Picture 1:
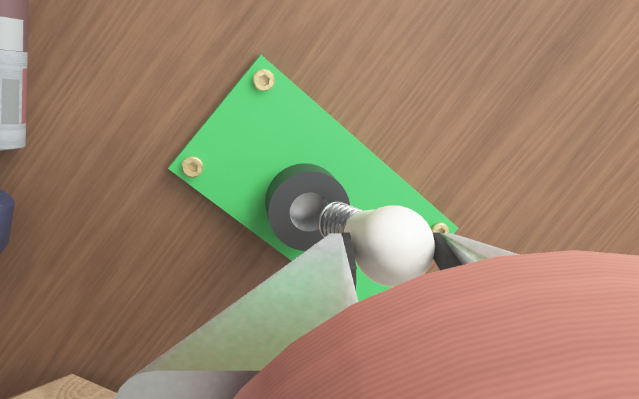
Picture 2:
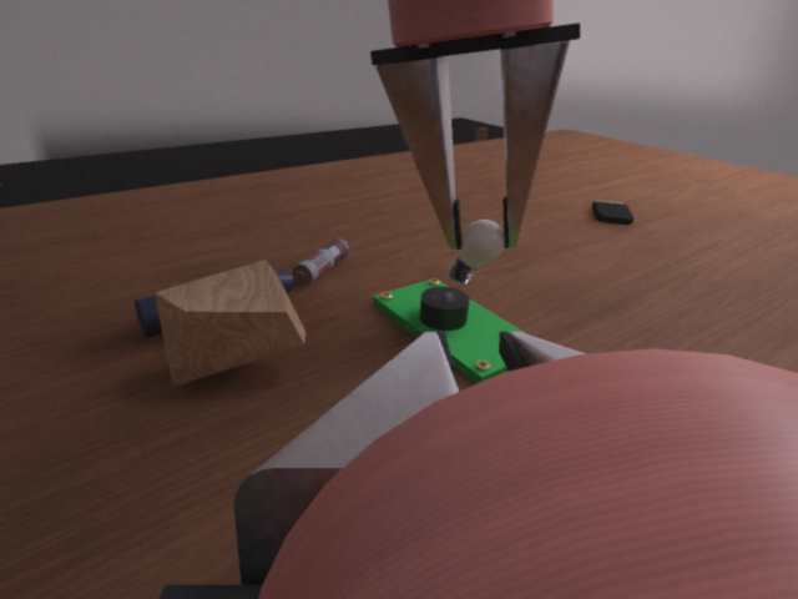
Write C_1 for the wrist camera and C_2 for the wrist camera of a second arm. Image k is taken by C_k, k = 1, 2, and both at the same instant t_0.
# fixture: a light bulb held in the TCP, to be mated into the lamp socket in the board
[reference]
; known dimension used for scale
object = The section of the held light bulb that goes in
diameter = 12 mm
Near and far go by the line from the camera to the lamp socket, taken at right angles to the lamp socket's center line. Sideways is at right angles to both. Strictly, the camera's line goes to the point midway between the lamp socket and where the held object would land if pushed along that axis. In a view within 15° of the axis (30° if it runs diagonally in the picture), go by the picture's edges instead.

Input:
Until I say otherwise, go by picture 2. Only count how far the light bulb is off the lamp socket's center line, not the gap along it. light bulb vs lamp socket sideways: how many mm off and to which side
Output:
5.1 mm, right
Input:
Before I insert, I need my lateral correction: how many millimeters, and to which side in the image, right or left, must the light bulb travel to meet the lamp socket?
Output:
5.1 mm, left
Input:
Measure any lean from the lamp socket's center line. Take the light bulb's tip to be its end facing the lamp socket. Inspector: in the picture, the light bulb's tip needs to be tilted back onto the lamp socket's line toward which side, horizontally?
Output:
Right
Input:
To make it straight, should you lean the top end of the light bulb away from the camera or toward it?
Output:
away
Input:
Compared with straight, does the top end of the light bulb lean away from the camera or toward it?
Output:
toward
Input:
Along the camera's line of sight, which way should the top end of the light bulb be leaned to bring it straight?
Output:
Away from the camera
